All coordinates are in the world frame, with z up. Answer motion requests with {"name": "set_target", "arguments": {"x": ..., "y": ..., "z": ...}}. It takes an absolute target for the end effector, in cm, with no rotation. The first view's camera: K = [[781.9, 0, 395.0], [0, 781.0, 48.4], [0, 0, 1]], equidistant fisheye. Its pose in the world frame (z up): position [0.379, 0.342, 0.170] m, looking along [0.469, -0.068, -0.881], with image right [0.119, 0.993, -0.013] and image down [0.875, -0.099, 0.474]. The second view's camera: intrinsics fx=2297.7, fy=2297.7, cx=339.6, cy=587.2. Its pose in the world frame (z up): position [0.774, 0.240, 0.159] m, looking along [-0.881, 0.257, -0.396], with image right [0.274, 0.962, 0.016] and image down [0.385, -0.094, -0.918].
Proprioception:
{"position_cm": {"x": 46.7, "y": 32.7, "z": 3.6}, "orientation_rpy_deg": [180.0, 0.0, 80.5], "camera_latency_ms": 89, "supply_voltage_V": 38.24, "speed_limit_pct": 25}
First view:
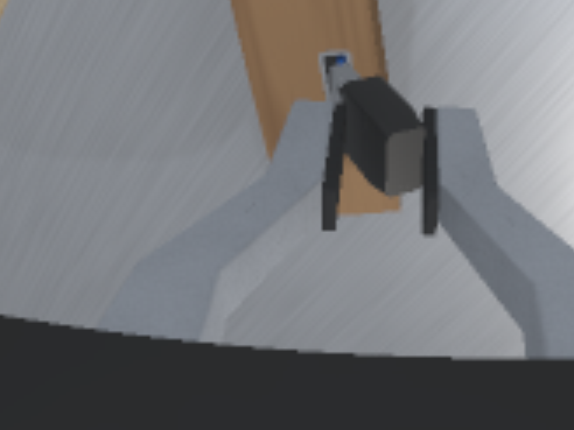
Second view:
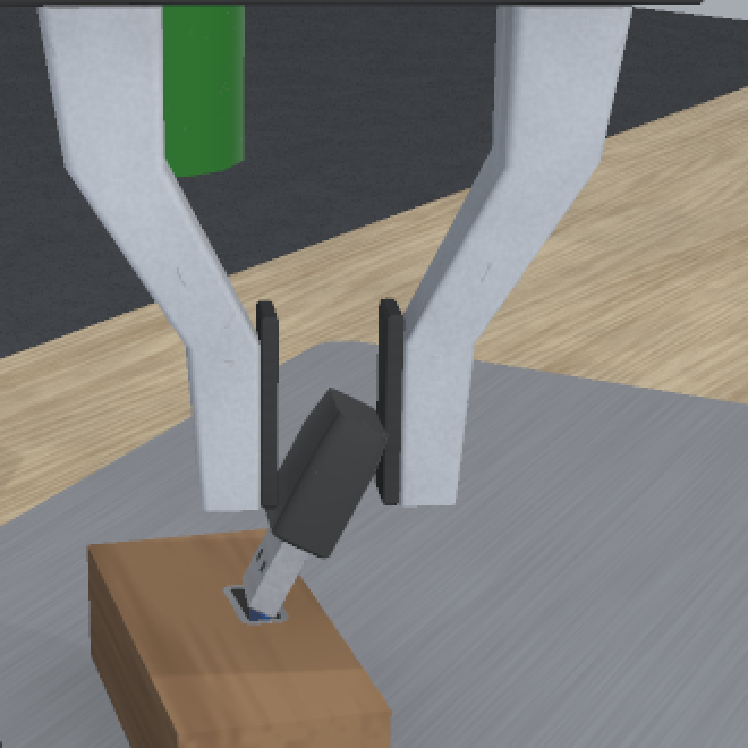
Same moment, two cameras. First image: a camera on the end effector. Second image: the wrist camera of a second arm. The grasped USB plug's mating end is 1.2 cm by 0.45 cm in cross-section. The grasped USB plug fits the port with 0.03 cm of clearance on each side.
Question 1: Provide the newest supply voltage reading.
38.24 V
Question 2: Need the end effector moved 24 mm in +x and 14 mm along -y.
{"name": "set_target", "arguments": {"x": 49.1, "y": 31.3, "z": 3.6}}
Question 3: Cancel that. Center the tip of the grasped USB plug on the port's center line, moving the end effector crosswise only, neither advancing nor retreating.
{"name": "set_target", "arguments": {"x": 46.6, "y": 32.7, "z": 3.6}}
